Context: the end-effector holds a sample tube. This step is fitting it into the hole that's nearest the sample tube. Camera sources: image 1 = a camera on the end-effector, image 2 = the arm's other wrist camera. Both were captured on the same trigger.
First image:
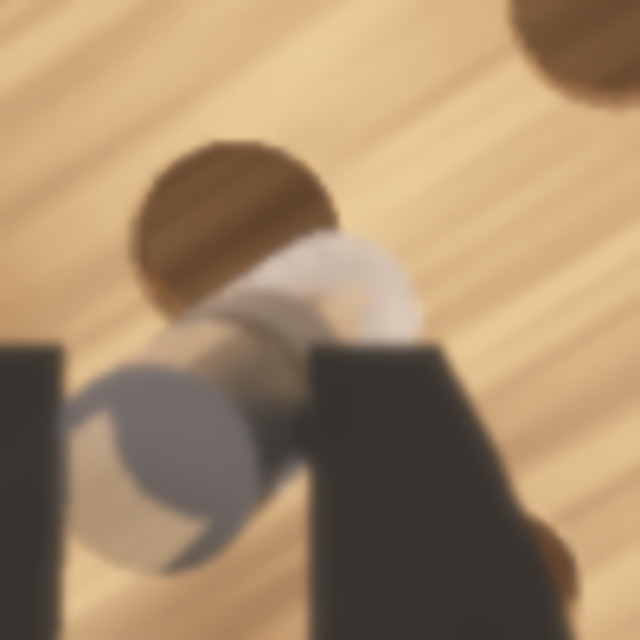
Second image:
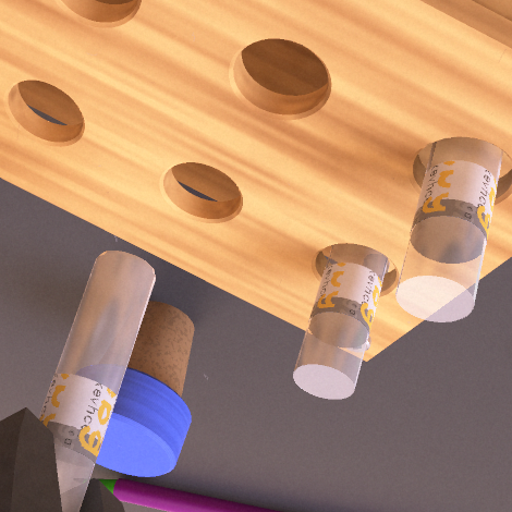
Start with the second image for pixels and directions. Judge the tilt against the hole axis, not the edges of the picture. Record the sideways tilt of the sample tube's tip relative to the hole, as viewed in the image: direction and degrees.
Left, 4.3°
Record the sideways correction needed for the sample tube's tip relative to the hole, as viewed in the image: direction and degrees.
Right, 4.3°
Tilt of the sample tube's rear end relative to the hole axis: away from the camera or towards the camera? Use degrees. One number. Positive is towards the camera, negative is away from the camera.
-9.9
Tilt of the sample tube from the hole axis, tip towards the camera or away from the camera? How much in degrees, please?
Towards, 9.9 deg
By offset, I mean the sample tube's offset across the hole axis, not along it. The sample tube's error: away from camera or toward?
Toward the camera.
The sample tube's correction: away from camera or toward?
Away from the camera.
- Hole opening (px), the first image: (238, 242)
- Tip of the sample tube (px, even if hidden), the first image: (340, 312)
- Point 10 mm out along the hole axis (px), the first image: (227, 278)
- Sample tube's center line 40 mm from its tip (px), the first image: (165, 458)
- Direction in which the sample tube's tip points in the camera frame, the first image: [0.23, -0.04, 0.97]
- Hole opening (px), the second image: (200, 193)
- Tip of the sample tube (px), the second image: (127, 265)
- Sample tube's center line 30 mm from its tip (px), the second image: (66, 442)
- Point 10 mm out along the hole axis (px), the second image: (182, 237)
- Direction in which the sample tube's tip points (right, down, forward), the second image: [0.32, -0.88, 0.34]
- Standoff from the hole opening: 22.3 mm
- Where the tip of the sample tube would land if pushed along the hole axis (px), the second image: (171, 165)
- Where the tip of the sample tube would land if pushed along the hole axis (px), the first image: (351, 227)
